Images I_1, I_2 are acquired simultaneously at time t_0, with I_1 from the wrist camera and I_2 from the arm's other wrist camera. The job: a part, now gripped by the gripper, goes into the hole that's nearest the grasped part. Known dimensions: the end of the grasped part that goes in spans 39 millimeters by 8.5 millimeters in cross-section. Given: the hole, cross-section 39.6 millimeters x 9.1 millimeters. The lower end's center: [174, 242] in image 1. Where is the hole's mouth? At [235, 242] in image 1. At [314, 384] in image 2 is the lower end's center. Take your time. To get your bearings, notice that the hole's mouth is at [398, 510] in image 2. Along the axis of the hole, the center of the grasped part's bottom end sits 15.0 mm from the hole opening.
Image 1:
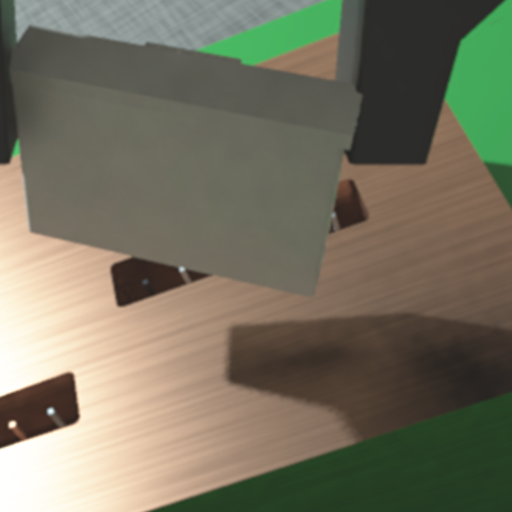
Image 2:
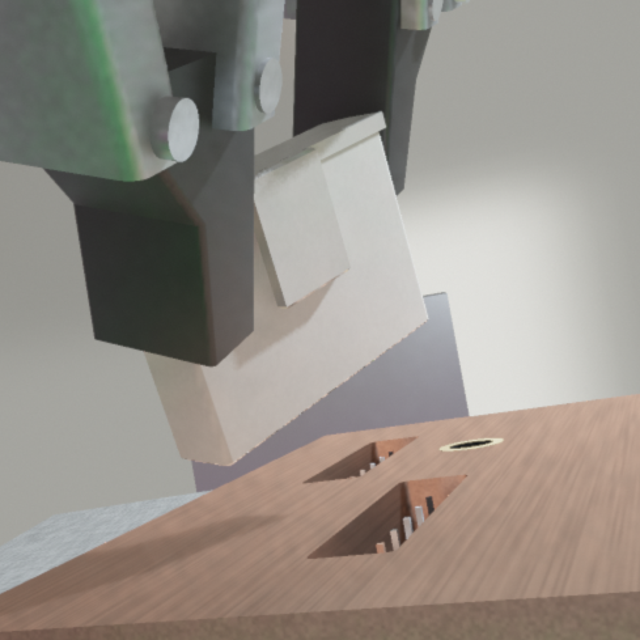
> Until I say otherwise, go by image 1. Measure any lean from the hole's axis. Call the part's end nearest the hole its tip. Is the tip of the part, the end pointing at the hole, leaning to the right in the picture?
No
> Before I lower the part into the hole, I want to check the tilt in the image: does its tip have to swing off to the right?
Yes
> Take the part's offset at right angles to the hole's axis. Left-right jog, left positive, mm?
-7.7 mm
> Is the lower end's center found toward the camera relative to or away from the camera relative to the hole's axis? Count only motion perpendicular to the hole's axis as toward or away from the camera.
Toward
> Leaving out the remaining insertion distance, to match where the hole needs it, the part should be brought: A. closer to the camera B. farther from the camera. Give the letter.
B
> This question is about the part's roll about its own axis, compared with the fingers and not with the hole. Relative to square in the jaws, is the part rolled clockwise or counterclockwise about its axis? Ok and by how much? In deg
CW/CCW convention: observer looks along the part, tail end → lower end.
Clockwise, 17°
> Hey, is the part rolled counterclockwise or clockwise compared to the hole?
Clockwise
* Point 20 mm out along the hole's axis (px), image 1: [196, 153]
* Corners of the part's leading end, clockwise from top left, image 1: [49, 191], [325, 252], [313, 299], [26, 233]
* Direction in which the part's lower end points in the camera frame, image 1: [0.00, 0.71, 0.70]
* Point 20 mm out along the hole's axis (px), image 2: [366, 334]
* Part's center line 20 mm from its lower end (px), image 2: [267, 230]
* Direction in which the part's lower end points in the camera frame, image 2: [0.29, 0.91, 0.28]
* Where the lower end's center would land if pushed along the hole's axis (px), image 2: [335, 506]
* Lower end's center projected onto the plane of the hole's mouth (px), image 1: [206, 305]
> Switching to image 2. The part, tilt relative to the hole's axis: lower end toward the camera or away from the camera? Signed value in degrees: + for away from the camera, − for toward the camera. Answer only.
19
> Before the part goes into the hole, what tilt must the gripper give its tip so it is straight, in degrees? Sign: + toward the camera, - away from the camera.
+19°
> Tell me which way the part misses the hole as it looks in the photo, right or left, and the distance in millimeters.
Left, 7.1 millimeters
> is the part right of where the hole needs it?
no
